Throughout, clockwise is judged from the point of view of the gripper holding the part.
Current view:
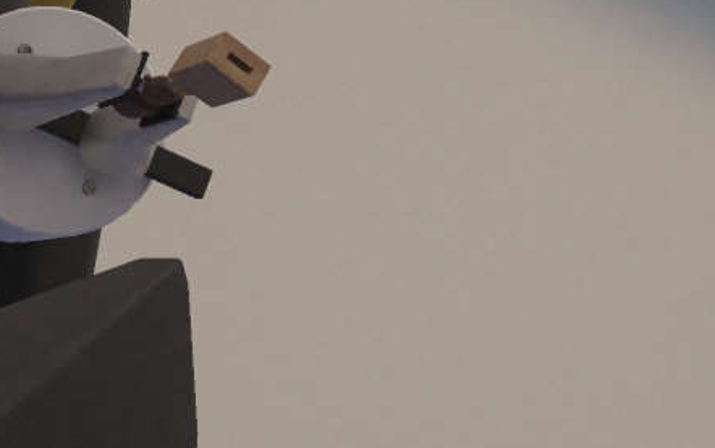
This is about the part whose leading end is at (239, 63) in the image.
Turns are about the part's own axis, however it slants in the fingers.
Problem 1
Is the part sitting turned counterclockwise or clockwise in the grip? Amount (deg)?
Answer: counterclockwise, 11°
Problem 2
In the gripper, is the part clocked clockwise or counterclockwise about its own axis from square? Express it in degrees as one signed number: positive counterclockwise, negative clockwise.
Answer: 11
